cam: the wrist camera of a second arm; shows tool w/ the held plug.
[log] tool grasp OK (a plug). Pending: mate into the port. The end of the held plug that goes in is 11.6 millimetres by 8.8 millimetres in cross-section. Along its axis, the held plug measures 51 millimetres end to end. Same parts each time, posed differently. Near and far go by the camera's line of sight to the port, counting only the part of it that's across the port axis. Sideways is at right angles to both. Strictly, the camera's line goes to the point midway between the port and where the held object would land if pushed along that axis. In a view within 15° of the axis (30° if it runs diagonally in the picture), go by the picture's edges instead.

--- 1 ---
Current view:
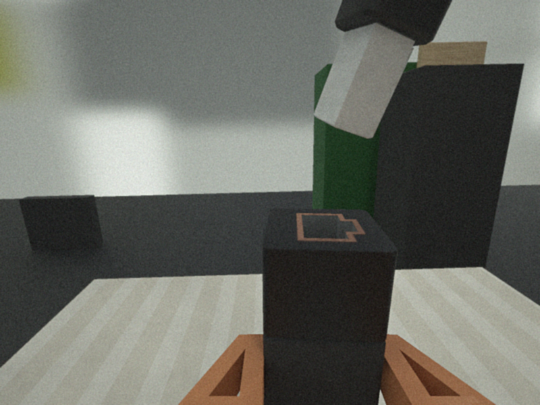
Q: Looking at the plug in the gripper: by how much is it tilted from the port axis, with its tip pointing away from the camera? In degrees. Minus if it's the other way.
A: 2
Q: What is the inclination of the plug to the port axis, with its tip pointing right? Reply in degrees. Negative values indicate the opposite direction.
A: -20
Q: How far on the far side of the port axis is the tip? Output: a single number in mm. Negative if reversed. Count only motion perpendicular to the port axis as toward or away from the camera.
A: 2.7

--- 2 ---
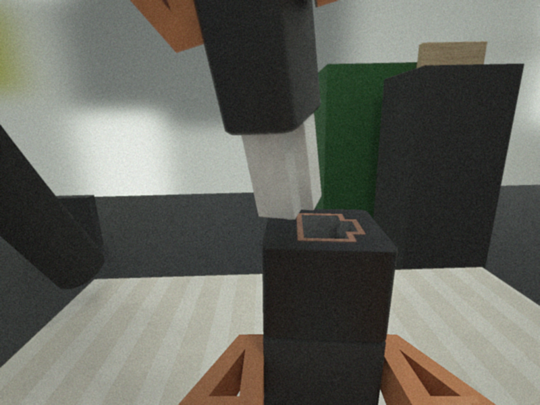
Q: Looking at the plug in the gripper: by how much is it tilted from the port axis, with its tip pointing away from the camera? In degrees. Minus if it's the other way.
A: 14
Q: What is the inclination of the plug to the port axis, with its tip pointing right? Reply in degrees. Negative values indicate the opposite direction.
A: 8

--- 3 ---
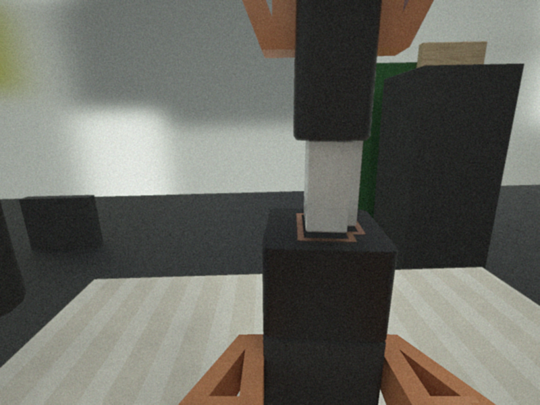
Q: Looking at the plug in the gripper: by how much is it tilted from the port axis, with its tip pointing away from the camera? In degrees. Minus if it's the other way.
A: 0
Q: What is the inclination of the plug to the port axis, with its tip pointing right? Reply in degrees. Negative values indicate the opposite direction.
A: 0
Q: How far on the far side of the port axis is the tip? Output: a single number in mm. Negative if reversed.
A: 0.0

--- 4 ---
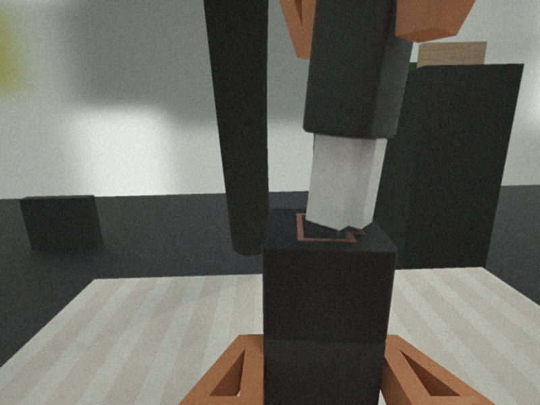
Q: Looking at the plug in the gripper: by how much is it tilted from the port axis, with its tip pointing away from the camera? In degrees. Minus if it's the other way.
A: 0
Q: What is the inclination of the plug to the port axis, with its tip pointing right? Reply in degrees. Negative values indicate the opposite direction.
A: -5
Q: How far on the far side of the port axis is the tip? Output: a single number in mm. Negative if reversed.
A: 0.7

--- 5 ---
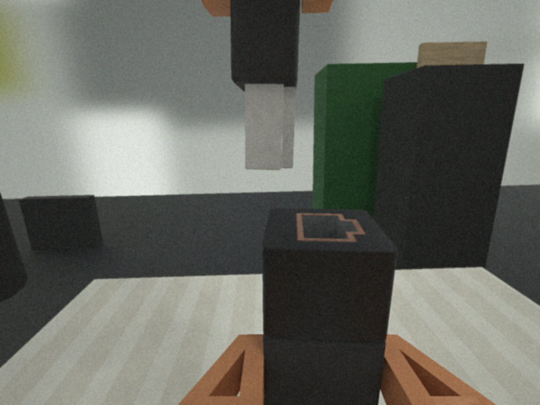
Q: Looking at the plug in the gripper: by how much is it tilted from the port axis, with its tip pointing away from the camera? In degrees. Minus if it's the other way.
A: -2
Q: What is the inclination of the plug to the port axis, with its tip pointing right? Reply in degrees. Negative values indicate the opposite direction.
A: -1
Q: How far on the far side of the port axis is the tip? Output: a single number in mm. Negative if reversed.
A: 7.2

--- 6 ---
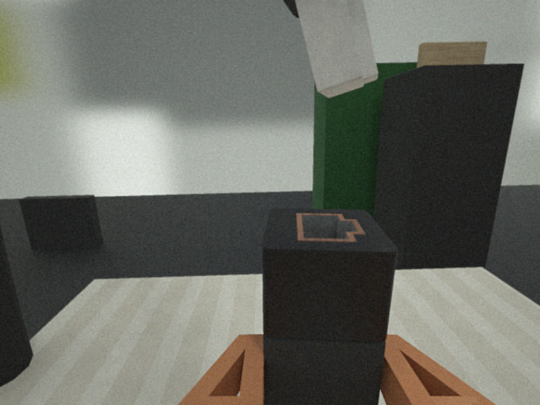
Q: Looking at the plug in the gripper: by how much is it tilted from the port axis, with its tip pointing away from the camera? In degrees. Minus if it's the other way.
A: -2
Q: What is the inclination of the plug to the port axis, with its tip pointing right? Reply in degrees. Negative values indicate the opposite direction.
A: 17
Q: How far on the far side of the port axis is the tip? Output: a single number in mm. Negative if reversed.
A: 0.5

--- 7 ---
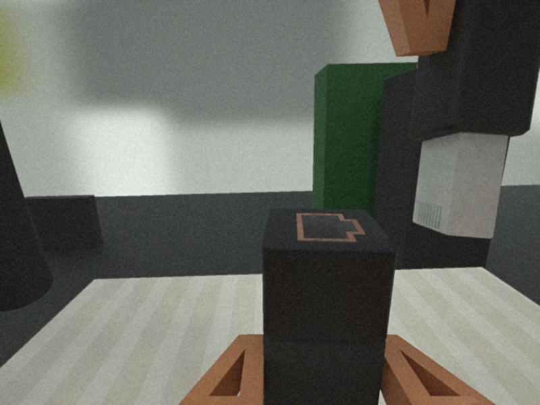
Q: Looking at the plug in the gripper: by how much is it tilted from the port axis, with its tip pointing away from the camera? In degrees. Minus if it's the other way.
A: -11
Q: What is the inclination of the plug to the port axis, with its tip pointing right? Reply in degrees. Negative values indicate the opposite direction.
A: 0
